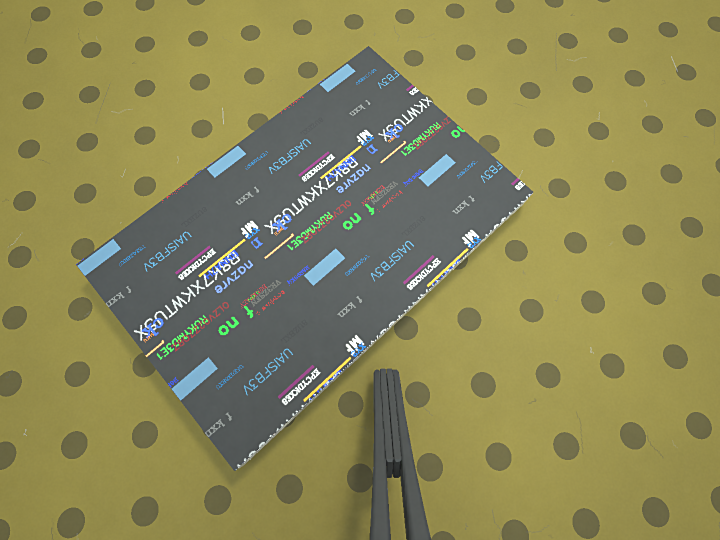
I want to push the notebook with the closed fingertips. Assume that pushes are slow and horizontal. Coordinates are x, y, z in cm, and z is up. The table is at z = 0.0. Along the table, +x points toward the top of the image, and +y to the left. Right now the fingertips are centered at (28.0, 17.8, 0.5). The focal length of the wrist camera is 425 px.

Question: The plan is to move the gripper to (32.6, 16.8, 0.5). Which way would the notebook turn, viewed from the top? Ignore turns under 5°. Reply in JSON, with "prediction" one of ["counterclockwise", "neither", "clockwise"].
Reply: {"prediction": "counterclockwise"}

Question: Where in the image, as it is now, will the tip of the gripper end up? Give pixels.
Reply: (407, 254)

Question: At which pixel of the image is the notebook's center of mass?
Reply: (312, 233)
